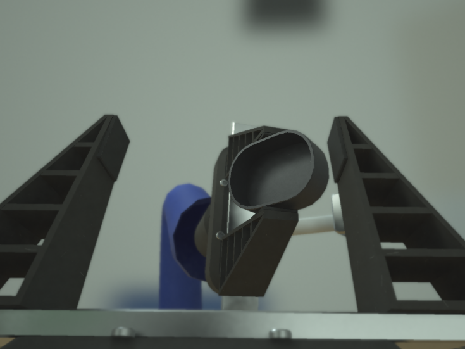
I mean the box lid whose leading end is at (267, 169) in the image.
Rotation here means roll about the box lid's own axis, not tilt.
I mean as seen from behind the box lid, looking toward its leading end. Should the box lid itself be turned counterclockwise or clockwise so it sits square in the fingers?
counterclockwise
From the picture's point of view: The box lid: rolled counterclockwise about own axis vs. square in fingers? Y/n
yes
